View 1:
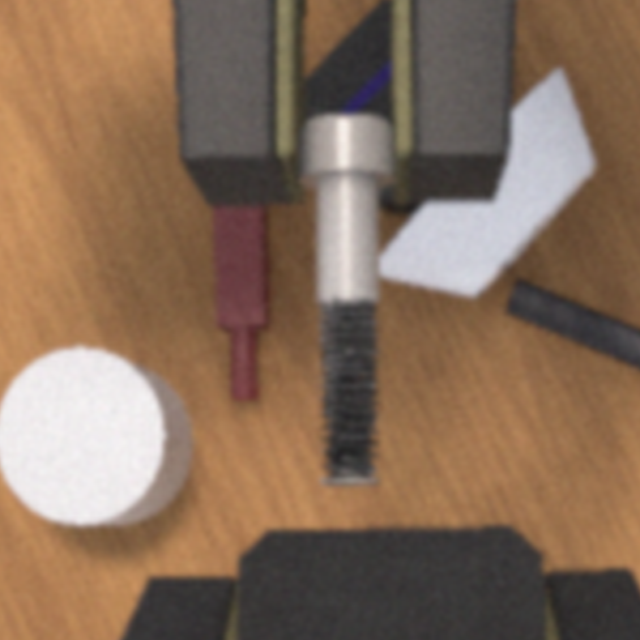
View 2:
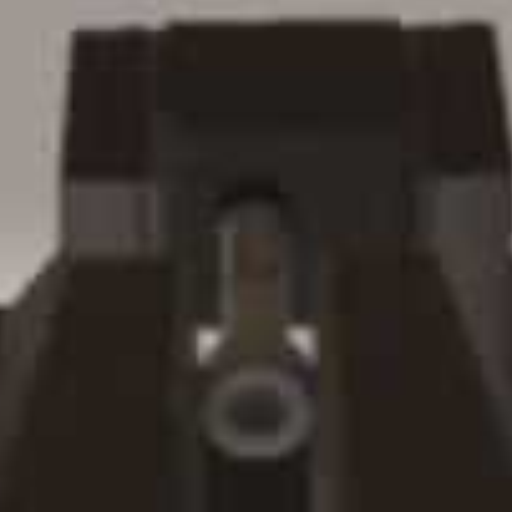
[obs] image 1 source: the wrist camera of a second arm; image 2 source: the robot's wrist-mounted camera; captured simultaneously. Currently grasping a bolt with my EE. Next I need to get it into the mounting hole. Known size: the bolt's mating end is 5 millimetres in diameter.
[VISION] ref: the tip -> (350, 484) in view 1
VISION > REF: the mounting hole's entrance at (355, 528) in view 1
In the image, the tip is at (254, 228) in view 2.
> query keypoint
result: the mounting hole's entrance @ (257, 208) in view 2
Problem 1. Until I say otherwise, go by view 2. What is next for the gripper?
It's lined up and straight, so push it straight in.
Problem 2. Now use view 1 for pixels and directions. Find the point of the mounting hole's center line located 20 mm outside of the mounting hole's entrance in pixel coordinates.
(352, 274)
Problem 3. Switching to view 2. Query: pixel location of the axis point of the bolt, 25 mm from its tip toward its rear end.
(256, 383)
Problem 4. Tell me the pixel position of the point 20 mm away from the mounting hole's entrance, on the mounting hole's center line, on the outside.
(259, 323)
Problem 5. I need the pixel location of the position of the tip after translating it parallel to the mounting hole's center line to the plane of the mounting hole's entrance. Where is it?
(253, 211)
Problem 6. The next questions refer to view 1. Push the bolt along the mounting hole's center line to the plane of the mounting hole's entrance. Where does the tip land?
(351, 528)
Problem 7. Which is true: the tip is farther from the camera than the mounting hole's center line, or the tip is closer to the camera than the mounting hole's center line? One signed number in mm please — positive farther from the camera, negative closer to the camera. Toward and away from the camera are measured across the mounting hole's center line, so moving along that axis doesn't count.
-0.2
